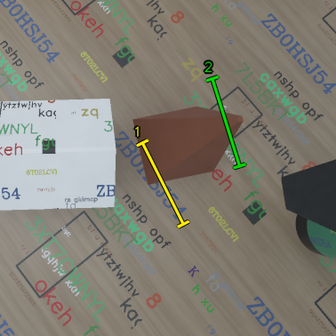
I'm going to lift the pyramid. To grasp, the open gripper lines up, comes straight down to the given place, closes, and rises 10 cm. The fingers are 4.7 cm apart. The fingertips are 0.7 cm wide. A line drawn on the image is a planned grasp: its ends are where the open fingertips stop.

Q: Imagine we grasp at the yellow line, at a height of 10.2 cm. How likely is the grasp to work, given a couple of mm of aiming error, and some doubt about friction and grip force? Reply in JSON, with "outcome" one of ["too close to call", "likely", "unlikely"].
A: {"outcome": "unlikely"}
